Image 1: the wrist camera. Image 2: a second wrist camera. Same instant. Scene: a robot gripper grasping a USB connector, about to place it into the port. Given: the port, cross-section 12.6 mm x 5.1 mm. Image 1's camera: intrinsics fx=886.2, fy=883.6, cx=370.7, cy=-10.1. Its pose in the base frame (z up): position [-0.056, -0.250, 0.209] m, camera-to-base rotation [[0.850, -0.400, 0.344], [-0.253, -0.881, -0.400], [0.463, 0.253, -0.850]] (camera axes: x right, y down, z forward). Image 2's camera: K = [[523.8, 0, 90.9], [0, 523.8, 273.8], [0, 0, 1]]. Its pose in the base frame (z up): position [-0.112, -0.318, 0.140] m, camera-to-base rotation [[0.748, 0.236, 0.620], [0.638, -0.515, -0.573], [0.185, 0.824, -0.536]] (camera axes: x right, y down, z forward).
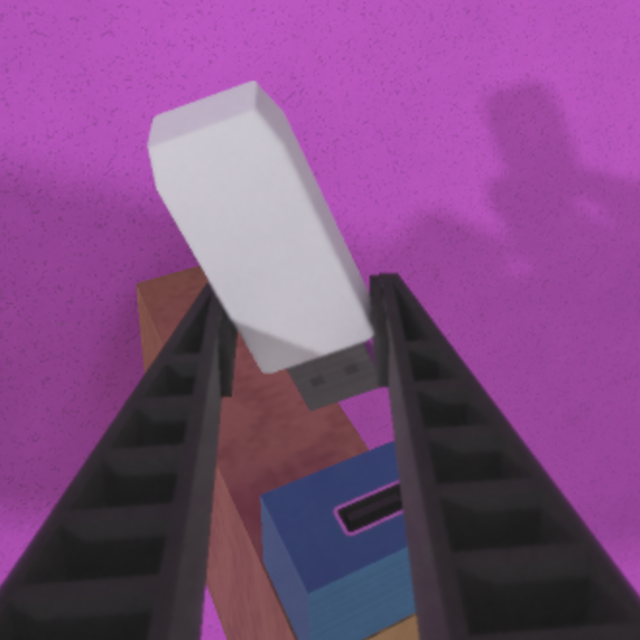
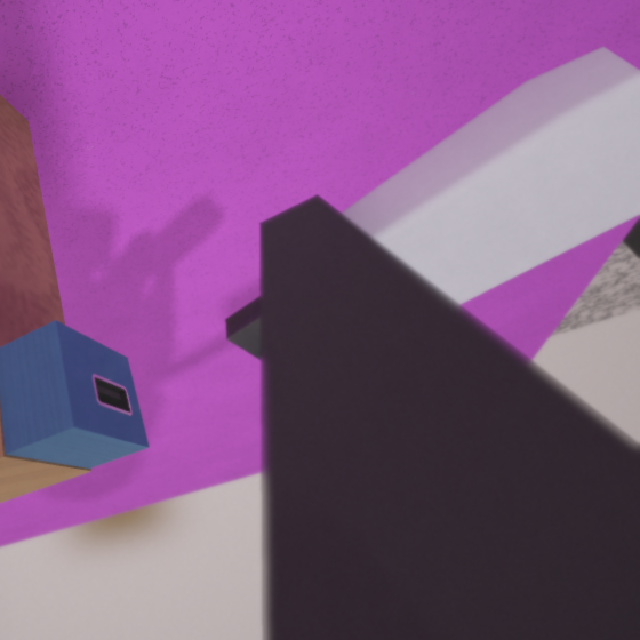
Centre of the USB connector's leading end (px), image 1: [346, 388]
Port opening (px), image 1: [376, 507]
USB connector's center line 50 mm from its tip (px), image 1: [213, 133]
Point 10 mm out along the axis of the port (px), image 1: [375, 459]
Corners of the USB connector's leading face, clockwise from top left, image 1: [308, 388], [381, 363], [384, 387], [309, 413]
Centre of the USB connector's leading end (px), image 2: [251, 346]
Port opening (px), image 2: [112, 395]
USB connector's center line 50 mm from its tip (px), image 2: [616, 127]
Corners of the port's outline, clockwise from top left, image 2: [93, 376], [125, 389], [130, 413], [98, 401]
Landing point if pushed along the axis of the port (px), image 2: [97, 407]
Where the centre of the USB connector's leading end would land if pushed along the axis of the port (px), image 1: [347, 543]
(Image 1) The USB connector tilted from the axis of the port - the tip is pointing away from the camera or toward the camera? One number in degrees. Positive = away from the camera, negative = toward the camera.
10
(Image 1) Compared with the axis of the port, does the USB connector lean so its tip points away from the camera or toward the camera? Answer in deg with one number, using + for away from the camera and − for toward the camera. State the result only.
10
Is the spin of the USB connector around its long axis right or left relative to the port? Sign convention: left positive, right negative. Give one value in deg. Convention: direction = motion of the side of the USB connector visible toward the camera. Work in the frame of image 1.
23
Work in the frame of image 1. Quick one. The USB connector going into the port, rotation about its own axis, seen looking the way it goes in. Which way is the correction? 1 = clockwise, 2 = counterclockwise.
2
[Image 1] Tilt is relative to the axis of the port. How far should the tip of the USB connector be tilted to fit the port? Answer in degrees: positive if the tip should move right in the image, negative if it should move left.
-19°
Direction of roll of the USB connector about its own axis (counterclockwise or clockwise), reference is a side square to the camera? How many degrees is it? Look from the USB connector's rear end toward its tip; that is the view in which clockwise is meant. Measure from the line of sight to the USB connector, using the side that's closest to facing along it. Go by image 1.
Clockwise, 17°
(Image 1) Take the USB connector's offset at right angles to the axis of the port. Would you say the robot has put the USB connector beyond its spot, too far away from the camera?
No
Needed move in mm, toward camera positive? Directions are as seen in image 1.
-7 mm
